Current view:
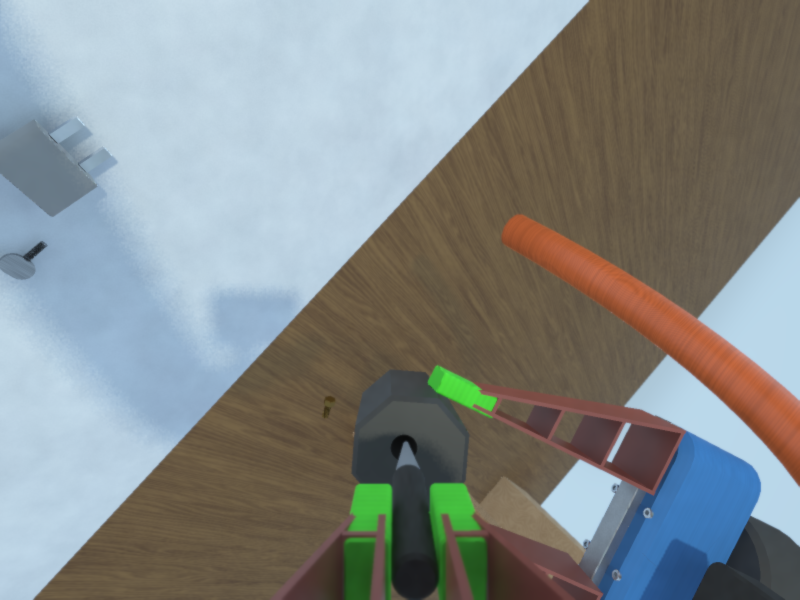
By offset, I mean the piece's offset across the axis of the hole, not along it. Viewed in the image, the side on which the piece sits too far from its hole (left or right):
Right

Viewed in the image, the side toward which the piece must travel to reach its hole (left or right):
Left

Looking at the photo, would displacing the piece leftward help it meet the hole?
Yes

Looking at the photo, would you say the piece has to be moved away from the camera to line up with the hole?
Yes

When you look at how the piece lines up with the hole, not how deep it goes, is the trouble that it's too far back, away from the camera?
No

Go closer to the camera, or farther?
Farther.
